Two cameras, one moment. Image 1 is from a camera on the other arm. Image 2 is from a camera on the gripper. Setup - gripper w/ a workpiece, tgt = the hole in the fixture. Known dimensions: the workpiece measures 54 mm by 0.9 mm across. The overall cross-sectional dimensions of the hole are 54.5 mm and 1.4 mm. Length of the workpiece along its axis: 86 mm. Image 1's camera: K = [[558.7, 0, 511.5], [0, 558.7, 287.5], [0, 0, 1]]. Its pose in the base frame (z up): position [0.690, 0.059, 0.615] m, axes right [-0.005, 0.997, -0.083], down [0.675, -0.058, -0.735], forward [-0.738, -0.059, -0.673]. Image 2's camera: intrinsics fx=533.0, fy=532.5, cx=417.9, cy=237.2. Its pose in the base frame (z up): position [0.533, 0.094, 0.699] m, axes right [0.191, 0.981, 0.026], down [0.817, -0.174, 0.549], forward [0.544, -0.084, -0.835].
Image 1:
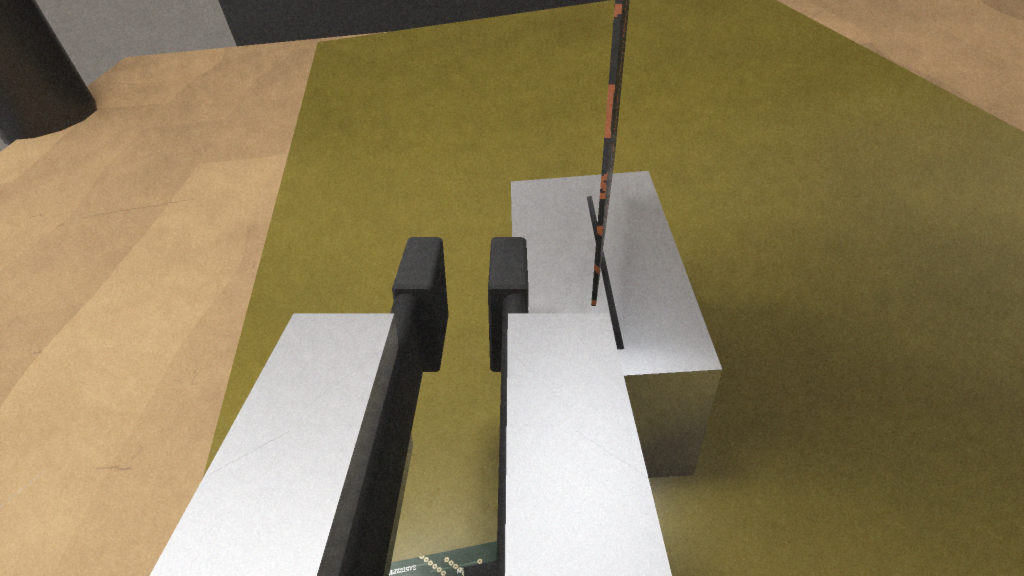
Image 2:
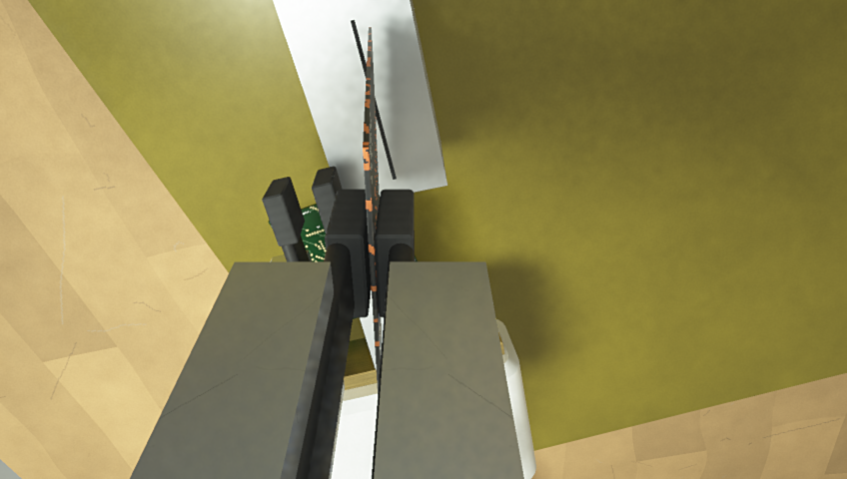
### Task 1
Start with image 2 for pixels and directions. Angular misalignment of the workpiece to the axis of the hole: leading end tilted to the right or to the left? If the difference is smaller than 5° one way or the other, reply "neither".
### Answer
neither

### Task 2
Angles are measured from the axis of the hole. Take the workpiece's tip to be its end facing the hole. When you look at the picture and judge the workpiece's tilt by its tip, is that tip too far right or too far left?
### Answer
The tip is too far left.

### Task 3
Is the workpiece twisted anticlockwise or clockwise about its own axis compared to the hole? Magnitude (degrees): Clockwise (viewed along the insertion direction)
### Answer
12° clockwise

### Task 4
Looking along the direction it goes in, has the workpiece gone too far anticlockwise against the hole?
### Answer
No

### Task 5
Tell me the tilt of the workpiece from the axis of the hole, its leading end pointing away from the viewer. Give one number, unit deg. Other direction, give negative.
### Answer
1

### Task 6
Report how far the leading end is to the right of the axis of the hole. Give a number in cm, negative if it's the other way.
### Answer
0.02
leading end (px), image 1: (604, 221)
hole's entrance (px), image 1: (602, 260)
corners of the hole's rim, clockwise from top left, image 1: (586, 198), (592, 197), (623, 345), (616, 346)
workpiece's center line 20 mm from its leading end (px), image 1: (612, 137)
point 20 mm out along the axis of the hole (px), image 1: (604, 187)
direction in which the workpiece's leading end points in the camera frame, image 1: [0.04, 0.74, 0.67]
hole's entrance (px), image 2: (375, 106)
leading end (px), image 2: (374, 119)
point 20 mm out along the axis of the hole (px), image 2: (372, 129)
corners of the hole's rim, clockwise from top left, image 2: (350, 23), (355, 22), (396, 176), (392, 177)
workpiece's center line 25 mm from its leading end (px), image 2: (374, 151)
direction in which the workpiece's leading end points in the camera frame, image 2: [-0.07, -0.54, 0.84]
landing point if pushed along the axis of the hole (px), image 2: (375, 106)
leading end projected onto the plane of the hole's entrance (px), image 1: (603, 261)

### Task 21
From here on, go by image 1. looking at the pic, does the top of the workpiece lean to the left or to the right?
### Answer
right

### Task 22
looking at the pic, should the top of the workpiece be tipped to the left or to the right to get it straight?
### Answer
left
